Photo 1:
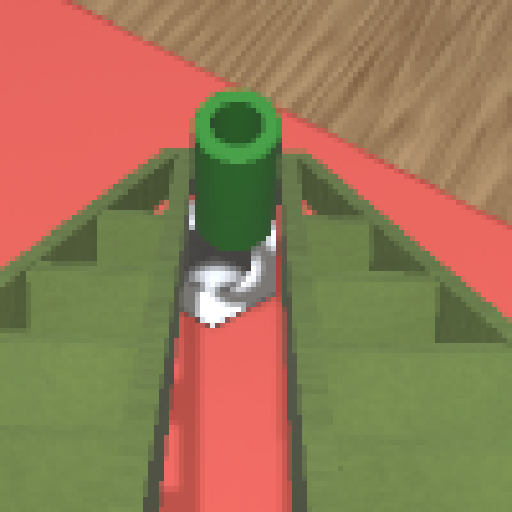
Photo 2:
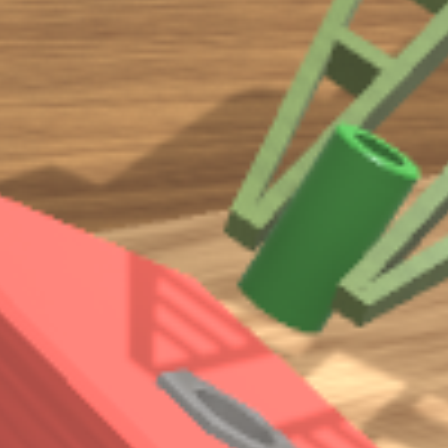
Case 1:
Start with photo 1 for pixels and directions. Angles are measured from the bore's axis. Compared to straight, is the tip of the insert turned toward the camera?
Yes
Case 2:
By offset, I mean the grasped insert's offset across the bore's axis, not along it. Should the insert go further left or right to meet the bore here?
left
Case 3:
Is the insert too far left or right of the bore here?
right
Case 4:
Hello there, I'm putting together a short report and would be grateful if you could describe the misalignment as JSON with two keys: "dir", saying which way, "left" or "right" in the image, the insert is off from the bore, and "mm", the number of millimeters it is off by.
{"dir": "right", "mm": 3}
